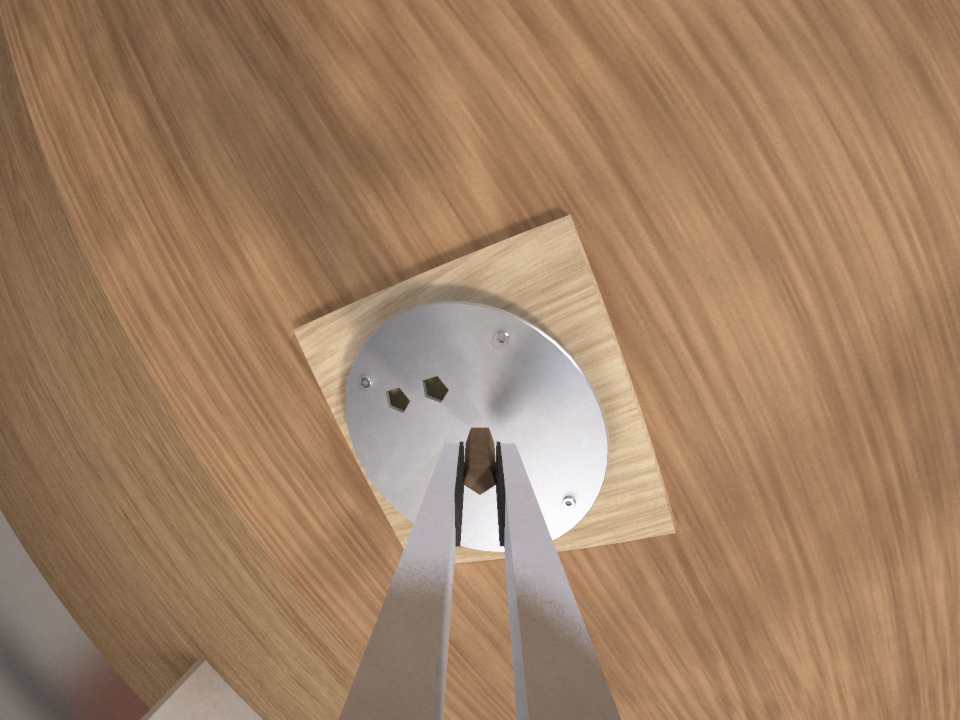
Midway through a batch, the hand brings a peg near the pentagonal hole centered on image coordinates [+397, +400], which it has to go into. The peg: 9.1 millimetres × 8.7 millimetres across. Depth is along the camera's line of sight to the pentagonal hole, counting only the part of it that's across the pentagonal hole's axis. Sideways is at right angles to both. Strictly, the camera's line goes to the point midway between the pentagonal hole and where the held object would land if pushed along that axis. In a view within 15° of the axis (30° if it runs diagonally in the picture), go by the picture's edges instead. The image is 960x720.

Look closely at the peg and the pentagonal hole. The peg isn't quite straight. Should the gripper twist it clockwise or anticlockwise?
anticlockwise
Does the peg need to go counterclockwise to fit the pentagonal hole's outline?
Yes
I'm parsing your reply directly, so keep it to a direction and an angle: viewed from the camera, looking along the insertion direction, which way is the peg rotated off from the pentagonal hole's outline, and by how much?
clockwise 22.3°
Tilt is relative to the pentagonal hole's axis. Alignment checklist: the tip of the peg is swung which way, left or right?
left
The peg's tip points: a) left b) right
a
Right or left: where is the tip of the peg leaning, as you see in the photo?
left
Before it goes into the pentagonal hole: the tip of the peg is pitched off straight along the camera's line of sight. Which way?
Away from the lens
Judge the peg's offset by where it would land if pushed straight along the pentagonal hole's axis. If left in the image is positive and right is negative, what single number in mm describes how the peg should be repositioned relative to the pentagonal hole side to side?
+28.7 mm
